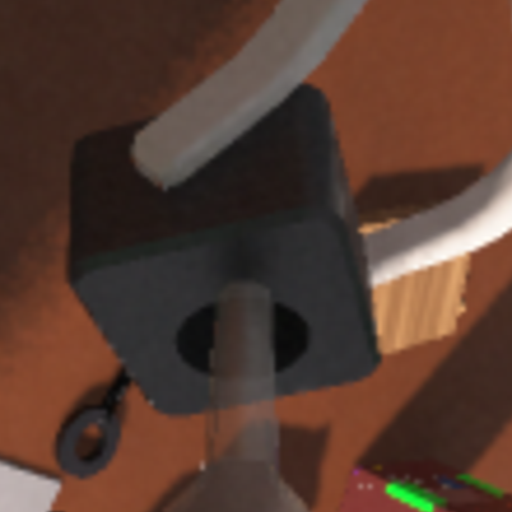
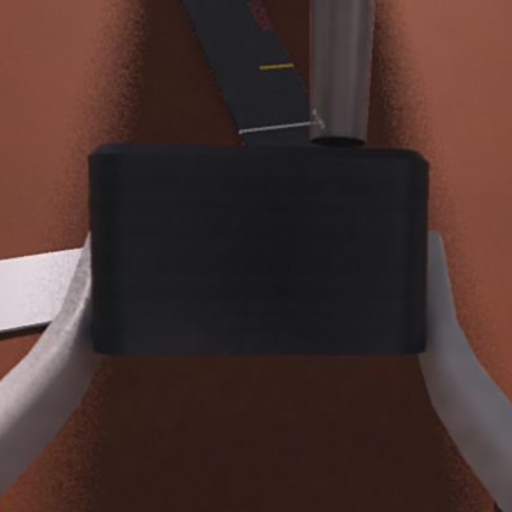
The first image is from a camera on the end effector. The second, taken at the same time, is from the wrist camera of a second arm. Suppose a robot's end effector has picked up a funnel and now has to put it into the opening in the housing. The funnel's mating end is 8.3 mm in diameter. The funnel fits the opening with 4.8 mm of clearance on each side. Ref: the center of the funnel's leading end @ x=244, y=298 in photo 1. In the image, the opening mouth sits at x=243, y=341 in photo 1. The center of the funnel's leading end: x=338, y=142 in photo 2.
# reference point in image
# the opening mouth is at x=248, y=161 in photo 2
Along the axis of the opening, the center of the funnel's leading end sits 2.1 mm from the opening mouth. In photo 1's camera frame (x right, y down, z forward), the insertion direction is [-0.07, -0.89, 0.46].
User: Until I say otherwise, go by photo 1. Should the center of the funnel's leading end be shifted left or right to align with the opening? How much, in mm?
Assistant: Left, 0.5 mm
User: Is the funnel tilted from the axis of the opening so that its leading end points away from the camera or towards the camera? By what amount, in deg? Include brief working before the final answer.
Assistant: Leading end at x=244, y=298
20 mm back along its center line: x=241, y=438
If it were straight, that would be at x=254, y=438
The difference has a component of 1.0 px towards the camera
At about 4.63 px/mm, that's 1.0 / 4.63 = 0.2 mm
Its tail end leans asin(0.2 / 20) = 1° that way, so its leading end points away from the camera
Final answer: Away, 1°
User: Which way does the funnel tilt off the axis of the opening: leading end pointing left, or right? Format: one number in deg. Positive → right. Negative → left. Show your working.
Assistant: Leading end at x=244, y=298
20 mm back along its center line: x=241, y=438
If it were straight, that would be at x=254, y=438
The difference has a component of 13.3 px left
At about 8.84 px/mm, that's 13.3 / 8.84 = 1.5 mm
Its tail end leans asin(1.5 / 20) = 4° that way, so its leading end points right
Final answer: 4
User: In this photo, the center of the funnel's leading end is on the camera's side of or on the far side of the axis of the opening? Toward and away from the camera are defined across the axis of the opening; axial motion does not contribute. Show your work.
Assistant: Photo 1: leading end at x=244, y=298, opening at x=243, y=341
Photo 2: leading end at x=338, y=142, opening at x=248, y=161
Let g be the gap along the axis, d the offset away from photo 1's camera, and s the offset to the right in photo 1
s ≈ 0.5 mm
In photo 1 it looks -5.1 mm out along the axis: 0.8 g + 0.6 d = -5.1
In photo 2 it looks 10.7 mm across the axis (right is positive): -0.96 d - 0.29 s = 10.7
Solving: g = 2.1 mm, d = -11.3 mm
Final answer: Camera's side
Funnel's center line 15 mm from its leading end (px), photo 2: x=342, y=14
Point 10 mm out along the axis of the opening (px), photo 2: x=247, y=77
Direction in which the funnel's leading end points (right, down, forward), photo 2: [-0.03, 1.00, 0.03]
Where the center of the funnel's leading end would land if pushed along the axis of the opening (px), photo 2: x=338, y=160
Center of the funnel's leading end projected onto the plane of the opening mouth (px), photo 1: x=243, y=285
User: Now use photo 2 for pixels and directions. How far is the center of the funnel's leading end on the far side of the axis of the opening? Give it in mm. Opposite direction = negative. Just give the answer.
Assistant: -3.2
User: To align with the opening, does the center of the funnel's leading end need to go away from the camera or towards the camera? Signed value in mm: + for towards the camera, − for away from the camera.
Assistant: -3.2
